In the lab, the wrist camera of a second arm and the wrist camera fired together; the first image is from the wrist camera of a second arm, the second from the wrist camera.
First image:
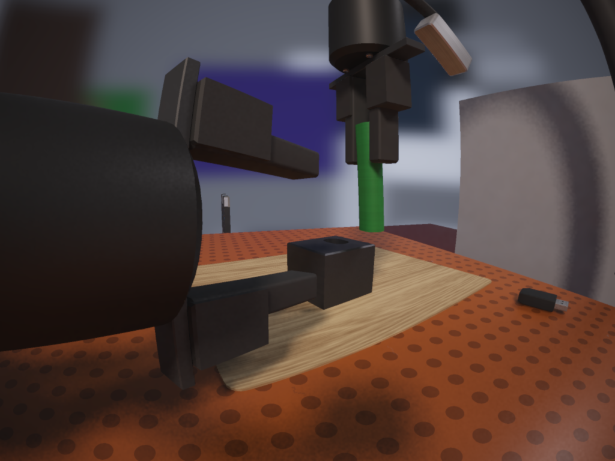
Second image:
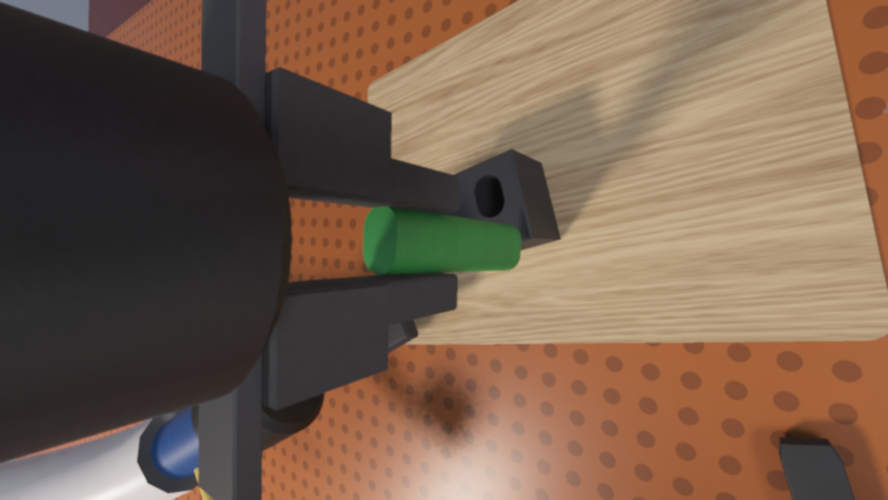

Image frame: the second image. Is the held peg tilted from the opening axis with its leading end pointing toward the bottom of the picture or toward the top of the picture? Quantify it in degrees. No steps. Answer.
1 deg down

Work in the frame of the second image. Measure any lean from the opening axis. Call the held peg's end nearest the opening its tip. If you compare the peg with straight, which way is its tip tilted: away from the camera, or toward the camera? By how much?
Toward the camera, 3 degrees

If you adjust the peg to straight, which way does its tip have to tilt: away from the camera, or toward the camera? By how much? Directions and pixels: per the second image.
Away from the camera, 3 degrees

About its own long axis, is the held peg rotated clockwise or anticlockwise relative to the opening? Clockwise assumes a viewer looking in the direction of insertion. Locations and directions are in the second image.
clockwise

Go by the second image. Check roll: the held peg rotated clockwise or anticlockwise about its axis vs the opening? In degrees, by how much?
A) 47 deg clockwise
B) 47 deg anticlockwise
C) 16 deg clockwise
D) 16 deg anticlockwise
C

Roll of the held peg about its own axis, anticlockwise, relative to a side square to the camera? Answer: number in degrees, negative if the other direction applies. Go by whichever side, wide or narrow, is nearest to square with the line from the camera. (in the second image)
2

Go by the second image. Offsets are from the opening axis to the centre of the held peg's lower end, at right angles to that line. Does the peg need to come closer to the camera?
No.

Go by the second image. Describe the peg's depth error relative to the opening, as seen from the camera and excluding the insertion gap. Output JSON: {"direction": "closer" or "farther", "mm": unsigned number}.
{"direction": "closer", "mm": 19}

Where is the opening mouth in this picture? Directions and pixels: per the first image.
(335, 241)

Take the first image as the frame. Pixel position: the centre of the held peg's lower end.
(371, 230)

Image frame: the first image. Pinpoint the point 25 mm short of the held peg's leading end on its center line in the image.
(370, 196)

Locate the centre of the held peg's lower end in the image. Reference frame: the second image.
(506, 247)

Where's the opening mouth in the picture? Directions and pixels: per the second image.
(489, 196)

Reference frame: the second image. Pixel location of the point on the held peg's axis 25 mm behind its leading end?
(476, 245)

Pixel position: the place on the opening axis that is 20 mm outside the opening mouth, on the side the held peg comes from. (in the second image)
(468, 191)

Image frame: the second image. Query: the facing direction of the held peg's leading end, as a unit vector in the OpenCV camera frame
[0.62, 0.03, 0.79]

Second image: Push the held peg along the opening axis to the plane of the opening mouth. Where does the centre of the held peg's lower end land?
(517, 247)

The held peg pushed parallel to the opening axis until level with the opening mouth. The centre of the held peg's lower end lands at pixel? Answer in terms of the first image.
(370, 246)
